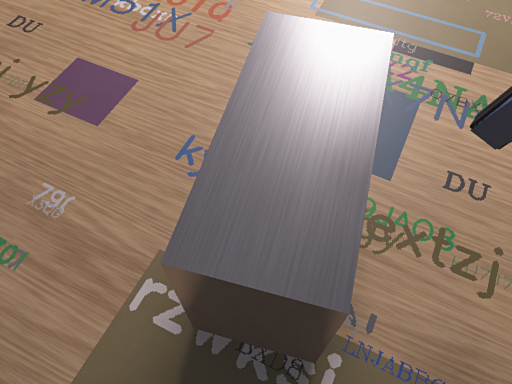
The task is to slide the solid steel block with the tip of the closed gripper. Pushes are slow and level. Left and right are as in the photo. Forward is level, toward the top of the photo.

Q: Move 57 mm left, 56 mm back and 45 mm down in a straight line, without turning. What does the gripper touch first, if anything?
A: Nothing
